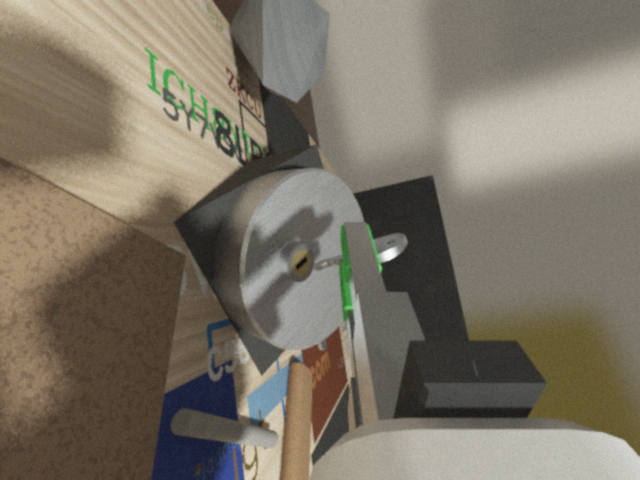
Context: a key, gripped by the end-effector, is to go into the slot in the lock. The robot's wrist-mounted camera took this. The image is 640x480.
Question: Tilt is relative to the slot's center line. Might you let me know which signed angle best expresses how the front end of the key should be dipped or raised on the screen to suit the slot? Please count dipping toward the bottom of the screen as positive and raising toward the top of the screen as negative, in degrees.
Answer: -21°
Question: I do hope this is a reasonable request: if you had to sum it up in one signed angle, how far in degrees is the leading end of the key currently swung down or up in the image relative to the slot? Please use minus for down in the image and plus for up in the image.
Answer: -21°
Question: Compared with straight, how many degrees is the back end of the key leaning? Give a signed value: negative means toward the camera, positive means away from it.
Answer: +3°
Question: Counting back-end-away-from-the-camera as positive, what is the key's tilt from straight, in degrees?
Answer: 3 degrees
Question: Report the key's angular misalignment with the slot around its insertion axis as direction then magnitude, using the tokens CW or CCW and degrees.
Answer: CW 10
